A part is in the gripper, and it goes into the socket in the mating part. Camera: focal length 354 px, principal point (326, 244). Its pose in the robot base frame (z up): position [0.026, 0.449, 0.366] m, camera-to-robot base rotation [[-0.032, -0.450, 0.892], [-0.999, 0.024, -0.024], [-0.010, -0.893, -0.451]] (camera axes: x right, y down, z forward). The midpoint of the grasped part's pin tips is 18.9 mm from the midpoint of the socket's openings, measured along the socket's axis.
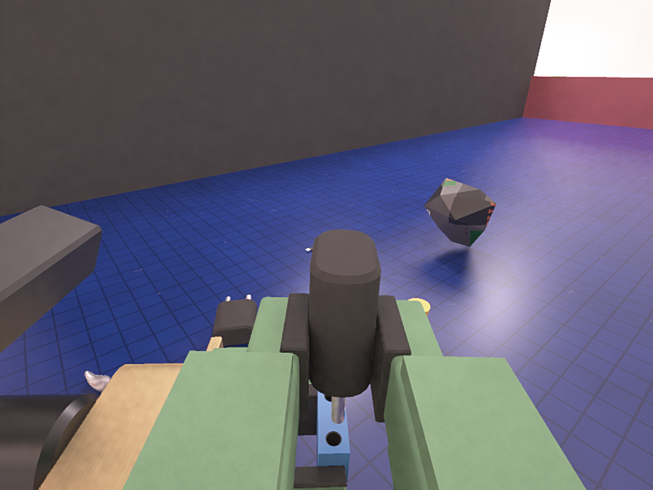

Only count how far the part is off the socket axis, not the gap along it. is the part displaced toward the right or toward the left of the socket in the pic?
toward the right
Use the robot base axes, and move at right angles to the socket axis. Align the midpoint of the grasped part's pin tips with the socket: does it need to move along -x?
No
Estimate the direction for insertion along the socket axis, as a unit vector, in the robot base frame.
[-0.01, 0.04, -1.00]
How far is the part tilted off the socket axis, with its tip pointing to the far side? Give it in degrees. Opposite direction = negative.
-3.0
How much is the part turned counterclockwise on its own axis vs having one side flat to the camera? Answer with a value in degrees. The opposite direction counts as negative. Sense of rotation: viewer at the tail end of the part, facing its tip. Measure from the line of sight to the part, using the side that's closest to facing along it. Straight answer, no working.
+2.2
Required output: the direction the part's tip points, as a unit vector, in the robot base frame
[-0.06, 0.04, -1.00]
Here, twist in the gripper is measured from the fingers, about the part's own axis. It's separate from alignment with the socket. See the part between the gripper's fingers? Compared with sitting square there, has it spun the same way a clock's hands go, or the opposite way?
It has spun the same way as a clock's hands, by 1.8°.
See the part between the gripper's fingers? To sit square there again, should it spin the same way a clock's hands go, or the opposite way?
It should spin the opposite way to a clock's hands, by 1.8°.
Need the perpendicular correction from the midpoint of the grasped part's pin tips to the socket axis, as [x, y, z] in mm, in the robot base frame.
[6.9, 0.9, 0.0]
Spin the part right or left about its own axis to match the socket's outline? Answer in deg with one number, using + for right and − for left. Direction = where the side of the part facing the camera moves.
+3.6
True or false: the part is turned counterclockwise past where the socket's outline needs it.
False
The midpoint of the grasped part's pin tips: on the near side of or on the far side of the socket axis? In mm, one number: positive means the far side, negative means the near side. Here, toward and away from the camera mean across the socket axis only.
-6.7
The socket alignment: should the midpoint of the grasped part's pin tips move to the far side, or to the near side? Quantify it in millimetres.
6.7 mm to the far side
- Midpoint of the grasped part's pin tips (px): (337, 396)
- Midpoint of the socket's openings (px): (332, 415)
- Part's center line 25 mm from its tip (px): (340, 338)
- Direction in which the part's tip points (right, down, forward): [-0.02, 0.92, 0.40]
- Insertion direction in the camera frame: [-0.03, 0.90, 0.44]
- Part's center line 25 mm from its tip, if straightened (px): (341, 340)
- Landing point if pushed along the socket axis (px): (335, 432)
